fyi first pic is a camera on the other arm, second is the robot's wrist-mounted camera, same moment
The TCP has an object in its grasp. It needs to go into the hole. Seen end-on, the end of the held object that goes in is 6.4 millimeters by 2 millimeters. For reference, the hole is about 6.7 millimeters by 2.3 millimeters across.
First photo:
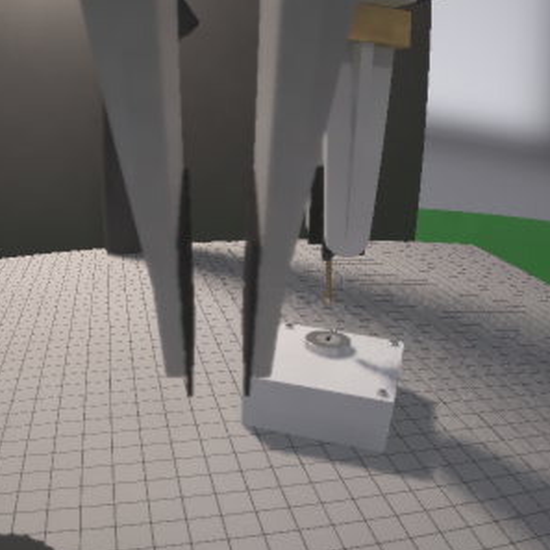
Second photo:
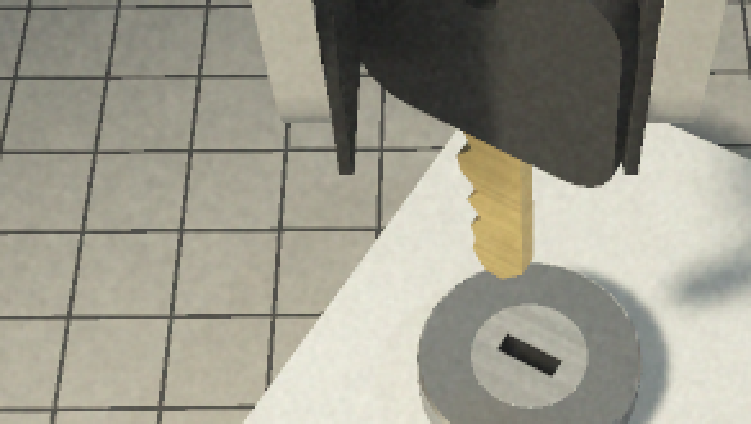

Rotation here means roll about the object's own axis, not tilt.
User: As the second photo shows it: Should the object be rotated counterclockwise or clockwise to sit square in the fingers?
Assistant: counterclockwise
